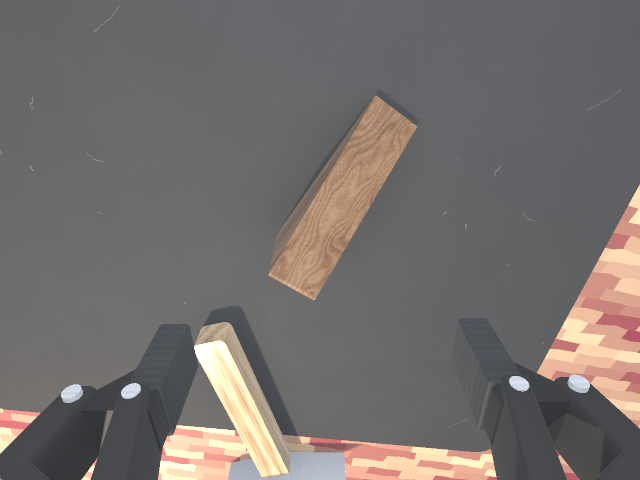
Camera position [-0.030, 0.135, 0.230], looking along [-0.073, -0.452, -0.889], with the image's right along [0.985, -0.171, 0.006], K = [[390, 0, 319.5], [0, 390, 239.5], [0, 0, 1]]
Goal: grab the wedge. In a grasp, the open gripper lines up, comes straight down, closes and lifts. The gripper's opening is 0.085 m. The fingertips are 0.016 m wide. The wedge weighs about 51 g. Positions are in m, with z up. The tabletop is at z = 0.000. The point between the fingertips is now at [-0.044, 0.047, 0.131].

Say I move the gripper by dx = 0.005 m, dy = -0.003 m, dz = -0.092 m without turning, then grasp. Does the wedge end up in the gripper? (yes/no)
no
